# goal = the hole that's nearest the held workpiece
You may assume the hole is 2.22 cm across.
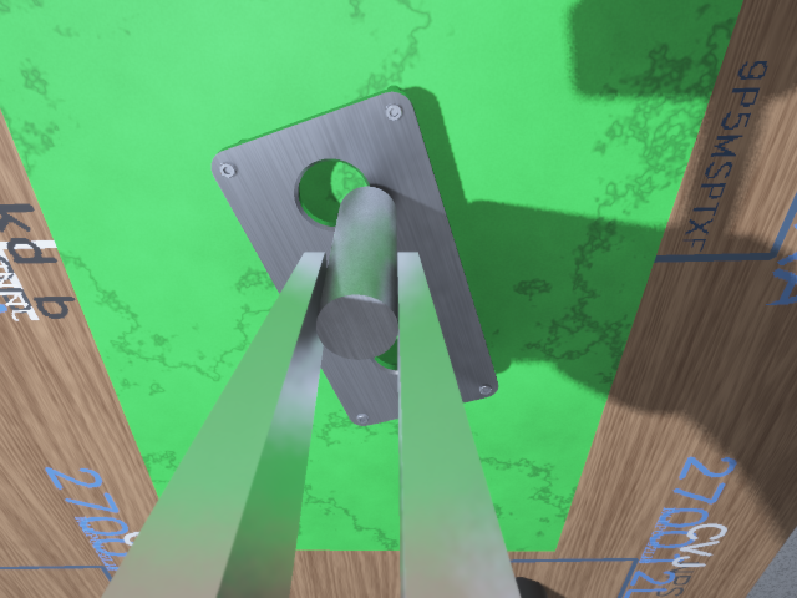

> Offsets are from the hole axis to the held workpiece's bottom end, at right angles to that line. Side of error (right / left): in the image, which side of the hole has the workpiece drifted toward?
Right
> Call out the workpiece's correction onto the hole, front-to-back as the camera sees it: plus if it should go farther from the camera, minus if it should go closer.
-2 mm
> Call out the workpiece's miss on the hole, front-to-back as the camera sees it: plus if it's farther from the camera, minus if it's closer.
+2 mm
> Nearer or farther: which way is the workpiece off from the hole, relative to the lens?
Farther
